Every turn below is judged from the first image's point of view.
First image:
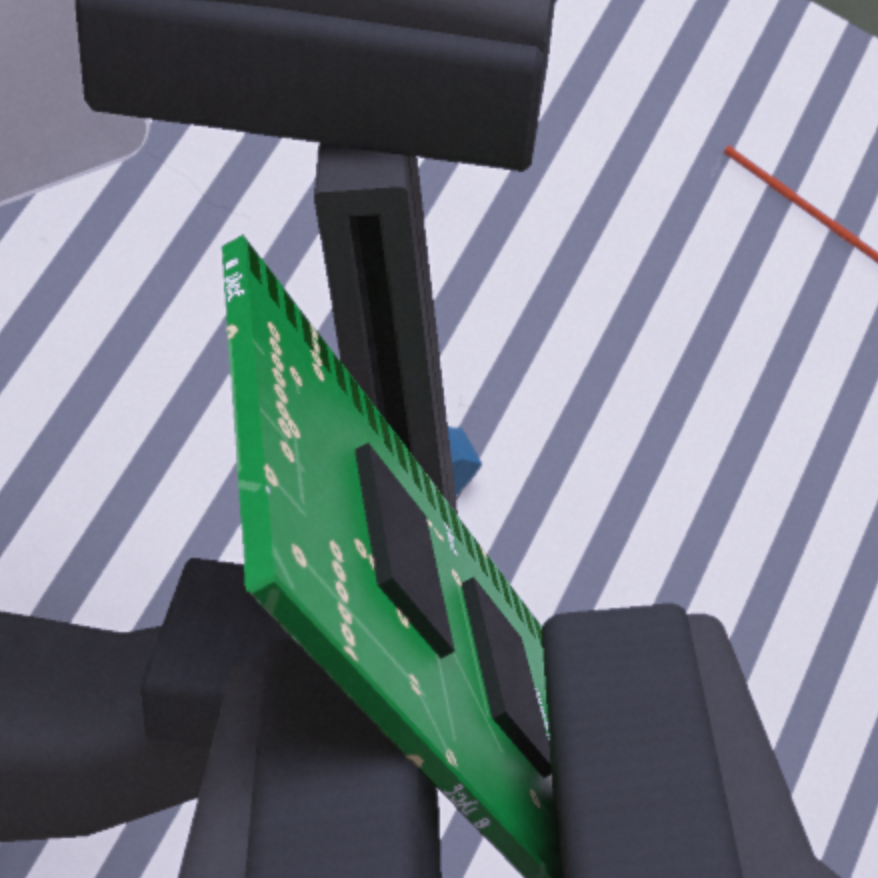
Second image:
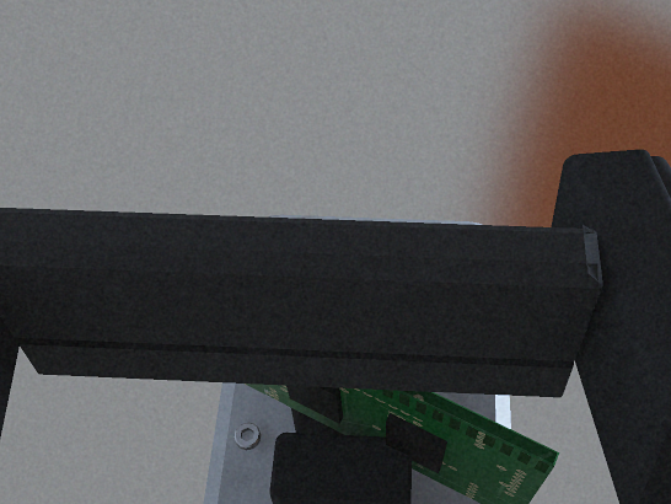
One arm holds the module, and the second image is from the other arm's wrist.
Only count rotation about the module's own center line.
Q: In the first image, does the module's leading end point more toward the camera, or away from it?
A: away

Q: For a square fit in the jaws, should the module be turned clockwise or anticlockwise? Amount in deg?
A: clockwise, 23°
